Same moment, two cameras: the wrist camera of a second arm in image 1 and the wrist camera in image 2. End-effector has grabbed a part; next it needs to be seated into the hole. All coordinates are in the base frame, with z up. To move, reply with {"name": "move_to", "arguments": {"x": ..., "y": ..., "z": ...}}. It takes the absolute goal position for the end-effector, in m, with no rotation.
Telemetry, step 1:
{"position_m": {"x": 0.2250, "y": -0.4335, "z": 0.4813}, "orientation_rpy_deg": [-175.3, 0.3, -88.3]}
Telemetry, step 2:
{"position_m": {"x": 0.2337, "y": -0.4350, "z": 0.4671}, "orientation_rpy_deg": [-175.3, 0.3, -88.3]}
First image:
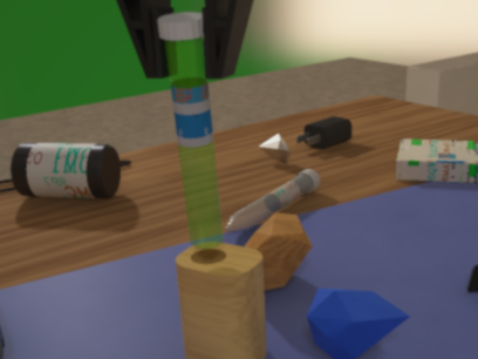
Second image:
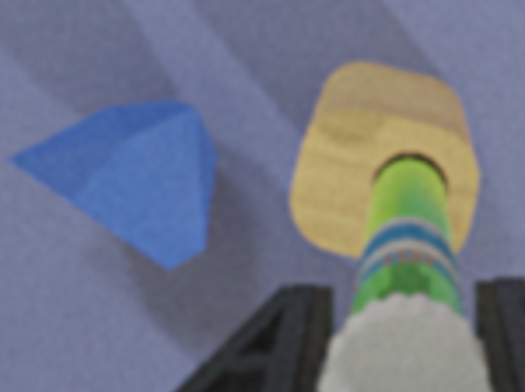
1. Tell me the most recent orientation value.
[-175.3, 0.3, -88.3]

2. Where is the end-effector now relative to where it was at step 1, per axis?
{"x": 0.0087, "y": -0.0015, "z": -0.0142}

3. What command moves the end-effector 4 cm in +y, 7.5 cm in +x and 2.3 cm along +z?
{"name": "move_to", "arguments": {"x": 0.3087, "y": -0.3950, "z": 0.4901}}
